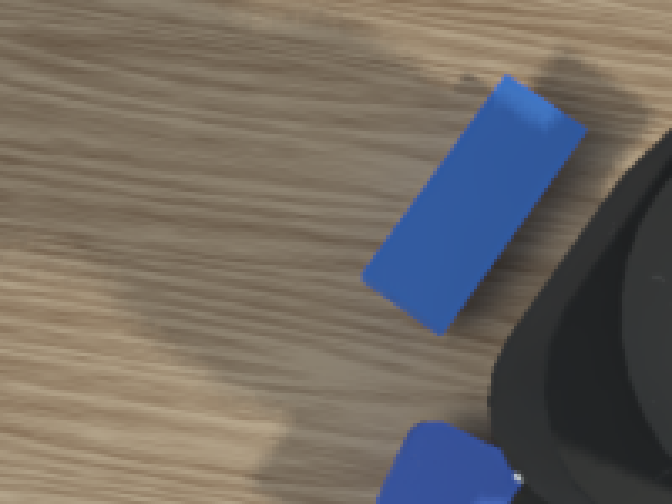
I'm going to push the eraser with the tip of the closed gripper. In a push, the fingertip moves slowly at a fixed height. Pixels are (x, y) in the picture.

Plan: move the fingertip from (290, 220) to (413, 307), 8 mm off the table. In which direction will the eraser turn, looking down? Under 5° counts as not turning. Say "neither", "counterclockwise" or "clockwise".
counterclockwise
